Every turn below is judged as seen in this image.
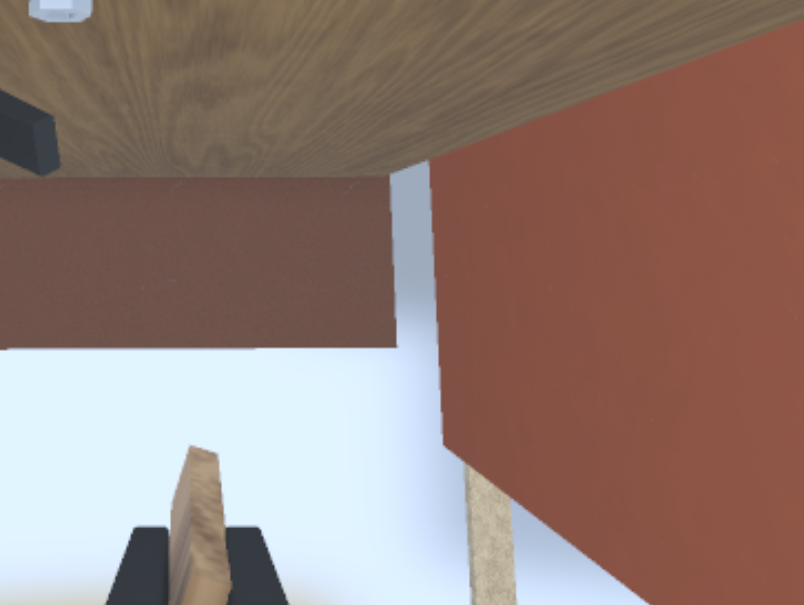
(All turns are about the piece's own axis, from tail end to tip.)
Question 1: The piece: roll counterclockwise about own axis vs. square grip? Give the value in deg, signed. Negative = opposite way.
-18
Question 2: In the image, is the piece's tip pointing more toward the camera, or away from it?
Away
